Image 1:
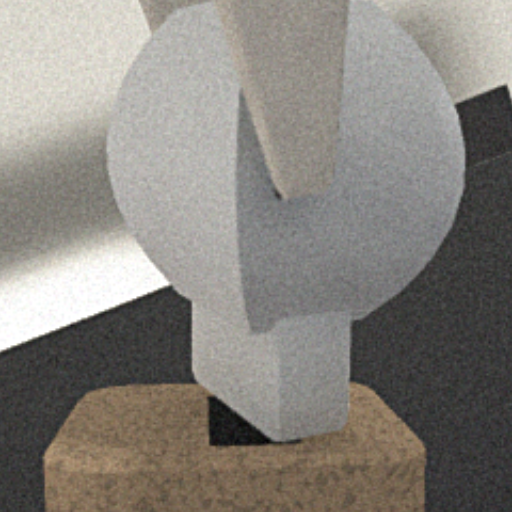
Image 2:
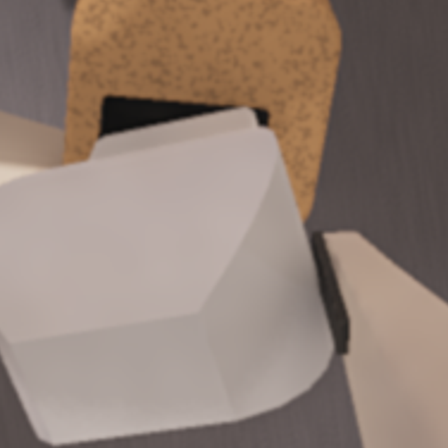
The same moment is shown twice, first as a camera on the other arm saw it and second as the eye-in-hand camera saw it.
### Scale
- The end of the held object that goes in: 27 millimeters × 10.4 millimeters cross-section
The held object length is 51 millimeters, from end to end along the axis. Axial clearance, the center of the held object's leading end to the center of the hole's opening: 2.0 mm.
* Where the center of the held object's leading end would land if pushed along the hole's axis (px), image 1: (264, 416)
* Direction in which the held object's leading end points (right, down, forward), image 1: [-0.01, 0.97, 0.24]

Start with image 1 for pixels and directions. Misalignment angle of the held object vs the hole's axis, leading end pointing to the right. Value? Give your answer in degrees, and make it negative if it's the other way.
-1
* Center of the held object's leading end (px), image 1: (263, 401)

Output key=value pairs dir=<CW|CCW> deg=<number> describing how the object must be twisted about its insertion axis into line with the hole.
dir=CW deg=23

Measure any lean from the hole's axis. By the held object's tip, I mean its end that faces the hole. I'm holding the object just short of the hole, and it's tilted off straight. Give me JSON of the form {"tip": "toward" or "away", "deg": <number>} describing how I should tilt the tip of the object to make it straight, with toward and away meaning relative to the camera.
{"tip": "toward", "deg": 8}

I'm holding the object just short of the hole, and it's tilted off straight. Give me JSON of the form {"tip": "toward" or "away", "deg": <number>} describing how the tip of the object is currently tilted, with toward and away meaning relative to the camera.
{"tip": "away", "deg": 8}
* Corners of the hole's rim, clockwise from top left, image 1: (207, 395), (281, 393), (303, 444), (208, 446)

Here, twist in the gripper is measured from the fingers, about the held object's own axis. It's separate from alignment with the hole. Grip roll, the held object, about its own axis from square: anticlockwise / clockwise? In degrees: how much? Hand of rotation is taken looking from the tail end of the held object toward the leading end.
17° anticlockwise
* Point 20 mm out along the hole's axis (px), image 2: (184, 201)
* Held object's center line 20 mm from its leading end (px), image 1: (265, 258)
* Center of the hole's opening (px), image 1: (249, 416)
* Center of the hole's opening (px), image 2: (183, 131)
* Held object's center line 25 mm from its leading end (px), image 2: (158, 240)
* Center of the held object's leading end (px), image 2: (182, 148)
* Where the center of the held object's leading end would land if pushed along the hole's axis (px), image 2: (182, 141)
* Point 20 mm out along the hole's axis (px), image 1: (248, 271)
